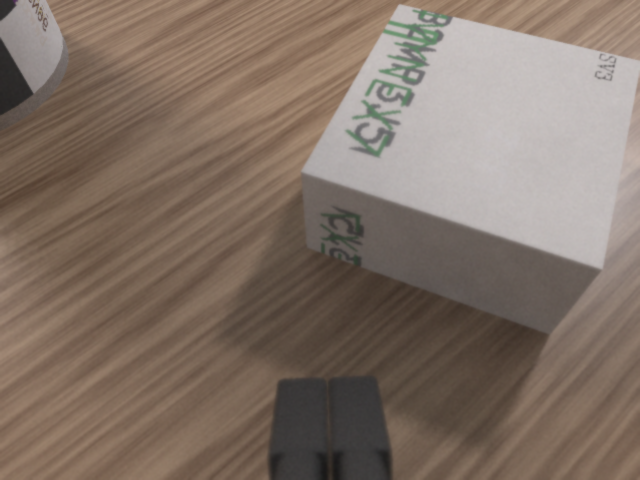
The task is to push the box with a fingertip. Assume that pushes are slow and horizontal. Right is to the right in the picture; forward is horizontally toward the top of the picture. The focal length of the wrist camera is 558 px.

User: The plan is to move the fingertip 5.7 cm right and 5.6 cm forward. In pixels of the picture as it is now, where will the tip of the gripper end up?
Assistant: (556, 183)

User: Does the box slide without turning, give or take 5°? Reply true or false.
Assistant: false

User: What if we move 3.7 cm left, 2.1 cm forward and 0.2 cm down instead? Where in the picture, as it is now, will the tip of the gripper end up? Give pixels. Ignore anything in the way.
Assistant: (161, 321)
